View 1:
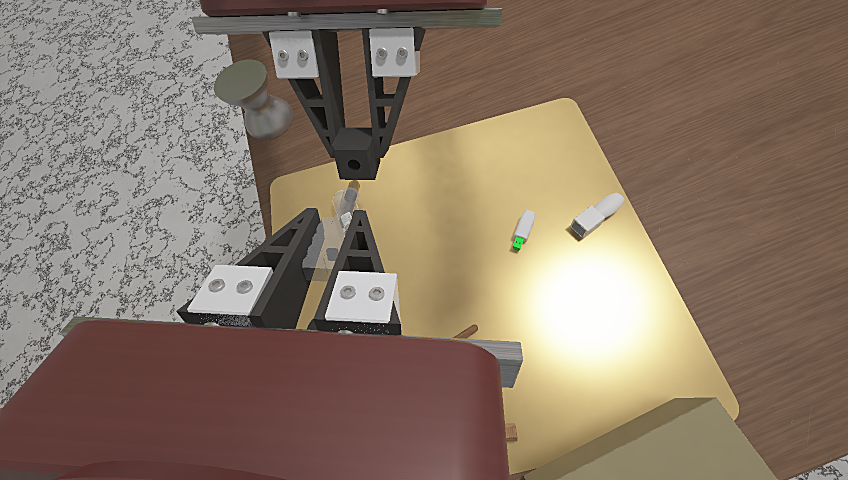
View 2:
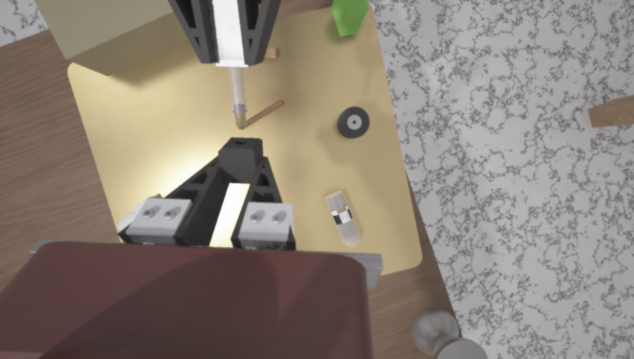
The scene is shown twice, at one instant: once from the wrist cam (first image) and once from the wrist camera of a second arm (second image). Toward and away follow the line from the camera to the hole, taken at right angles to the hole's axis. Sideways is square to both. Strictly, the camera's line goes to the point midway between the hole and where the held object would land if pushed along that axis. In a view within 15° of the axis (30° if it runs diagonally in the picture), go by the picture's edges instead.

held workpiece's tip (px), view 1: (355, 182)
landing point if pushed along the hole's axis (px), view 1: (357, 176)
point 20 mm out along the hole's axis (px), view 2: (236, 100)
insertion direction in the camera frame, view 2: [-0.02, 0.88, 0.47]
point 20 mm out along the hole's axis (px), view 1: (344, 191)
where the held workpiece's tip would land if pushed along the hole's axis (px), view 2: (242, 138)
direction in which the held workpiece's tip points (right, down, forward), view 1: [0.07, -0.69, 0.72]
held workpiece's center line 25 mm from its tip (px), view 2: (236, 74)
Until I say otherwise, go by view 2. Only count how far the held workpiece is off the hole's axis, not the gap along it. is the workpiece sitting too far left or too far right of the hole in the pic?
too far right
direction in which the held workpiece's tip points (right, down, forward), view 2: [-0.02, 0.88, 0.47]
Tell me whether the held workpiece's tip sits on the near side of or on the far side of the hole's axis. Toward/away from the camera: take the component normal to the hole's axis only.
far side
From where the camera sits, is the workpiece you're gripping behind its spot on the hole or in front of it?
Behind
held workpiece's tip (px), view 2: (241, 128)
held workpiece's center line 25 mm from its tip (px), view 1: (342, 218)
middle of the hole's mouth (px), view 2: (240, 142)
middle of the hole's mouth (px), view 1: (354, 165)
